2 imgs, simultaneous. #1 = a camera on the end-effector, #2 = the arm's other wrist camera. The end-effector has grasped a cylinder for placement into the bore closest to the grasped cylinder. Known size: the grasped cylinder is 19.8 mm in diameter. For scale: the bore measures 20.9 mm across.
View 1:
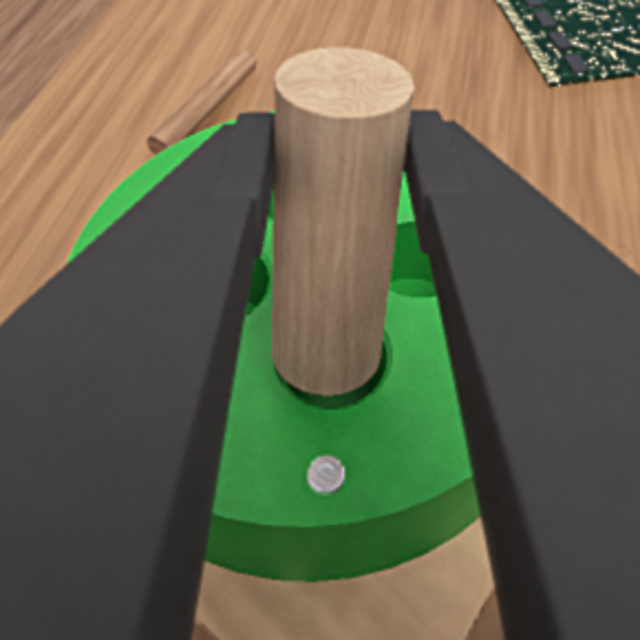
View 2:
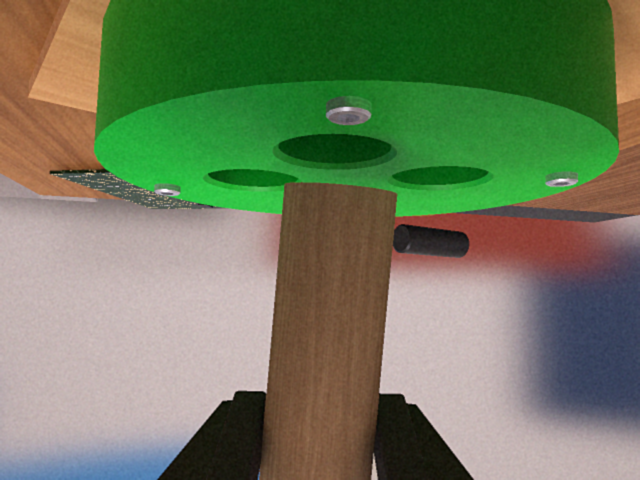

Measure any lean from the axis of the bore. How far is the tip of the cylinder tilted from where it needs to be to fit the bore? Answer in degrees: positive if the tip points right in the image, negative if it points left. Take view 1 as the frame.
-4°
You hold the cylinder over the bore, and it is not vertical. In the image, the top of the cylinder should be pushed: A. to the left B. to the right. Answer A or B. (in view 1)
A
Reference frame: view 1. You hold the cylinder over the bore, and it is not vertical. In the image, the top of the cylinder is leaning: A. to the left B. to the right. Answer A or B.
B
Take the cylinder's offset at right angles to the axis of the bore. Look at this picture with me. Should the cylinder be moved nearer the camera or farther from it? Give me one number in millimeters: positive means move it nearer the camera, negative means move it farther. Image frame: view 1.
-4 mm
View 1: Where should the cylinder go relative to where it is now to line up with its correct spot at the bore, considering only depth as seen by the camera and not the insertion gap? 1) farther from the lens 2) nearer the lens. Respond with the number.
1
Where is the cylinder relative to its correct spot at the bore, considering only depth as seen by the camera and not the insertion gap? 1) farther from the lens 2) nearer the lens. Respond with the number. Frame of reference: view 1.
2
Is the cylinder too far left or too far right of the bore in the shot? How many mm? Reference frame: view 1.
Left, 1 mm
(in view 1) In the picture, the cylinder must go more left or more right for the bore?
More right
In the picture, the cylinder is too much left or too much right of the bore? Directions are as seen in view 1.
Too much left
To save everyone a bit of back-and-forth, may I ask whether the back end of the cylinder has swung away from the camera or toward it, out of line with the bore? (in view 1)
Away
